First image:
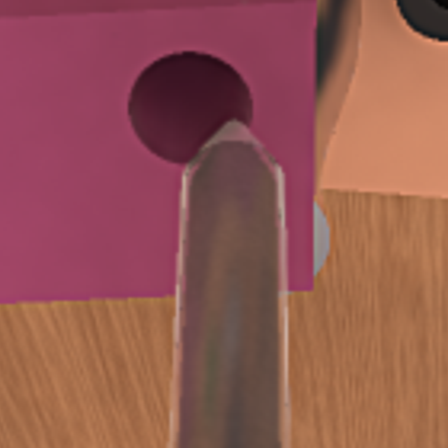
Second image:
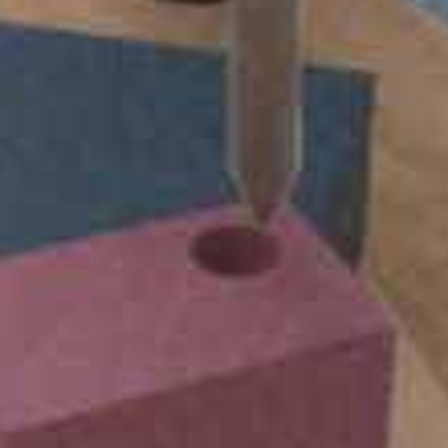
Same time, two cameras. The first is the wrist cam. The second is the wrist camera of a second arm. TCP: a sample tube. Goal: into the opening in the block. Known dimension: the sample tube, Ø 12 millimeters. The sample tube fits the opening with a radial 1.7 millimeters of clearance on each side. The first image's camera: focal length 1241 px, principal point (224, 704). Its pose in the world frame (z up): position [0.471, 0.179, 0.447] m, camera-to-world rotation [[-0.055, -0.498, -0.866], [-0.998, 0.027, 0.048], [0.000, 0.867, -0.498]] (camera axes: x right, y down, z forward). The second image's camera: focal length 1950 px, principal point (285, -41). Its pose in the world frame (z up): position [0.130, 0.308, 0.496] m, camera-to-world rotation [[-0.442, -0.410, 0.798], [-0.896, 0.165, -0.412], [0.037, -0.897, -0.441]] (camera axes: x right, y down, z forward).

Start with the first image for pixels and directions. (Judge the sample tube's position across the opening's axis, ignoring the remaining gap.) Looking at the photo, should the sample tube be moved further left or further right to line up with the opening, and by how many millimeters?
Further left, 5 mm

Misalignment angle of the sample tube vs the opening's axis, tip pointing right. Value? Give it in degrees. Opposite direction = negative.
0.8

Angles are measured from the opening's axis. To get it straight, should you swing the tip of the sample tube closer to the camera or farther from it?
closer

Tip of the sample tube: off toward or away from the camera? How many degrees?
Away, 2.4°

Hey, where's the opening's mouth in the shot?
(190, 111)

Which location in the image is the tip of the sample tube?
(234, 132)

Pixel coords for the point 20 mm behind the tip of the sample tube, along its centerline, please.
(232, 238)

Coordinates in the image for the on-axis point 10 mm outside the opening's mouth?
(189, 163)

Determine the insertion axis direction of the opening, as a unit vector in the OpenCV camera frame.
[0.00, -0.87, 0.50]

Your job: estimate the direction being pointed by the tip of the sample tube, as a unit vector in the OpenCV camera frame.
[0.01, -0.85, 0.53]

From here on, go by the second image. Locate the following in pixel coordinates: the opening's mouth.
(234, 250)

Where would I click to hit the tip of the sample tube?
(264, 223)

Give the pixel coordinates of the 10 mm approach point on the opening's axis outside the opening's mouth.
(236, 200)

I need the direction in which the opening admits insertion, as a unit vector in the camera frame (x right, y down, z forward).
[-0.04, 0.90, 0.44]

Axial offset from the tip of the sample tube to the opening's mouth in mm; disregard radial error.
4 mm

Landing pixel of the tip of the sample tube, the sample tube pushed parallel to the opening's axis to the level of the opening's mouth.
(263, 244)

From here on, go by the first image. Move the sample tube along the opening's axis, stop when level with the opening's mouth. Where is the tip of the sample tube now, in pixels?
(233, 110)

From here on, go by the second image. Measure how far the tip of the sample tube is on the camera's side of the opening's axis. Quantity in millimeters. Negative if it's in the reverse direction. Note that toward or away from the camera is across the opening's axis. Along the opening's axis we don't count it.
-2

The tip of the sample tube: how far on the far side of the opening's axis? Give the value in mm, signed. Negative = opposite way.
2

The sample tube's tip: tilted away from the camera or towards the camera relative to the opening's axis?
Towards
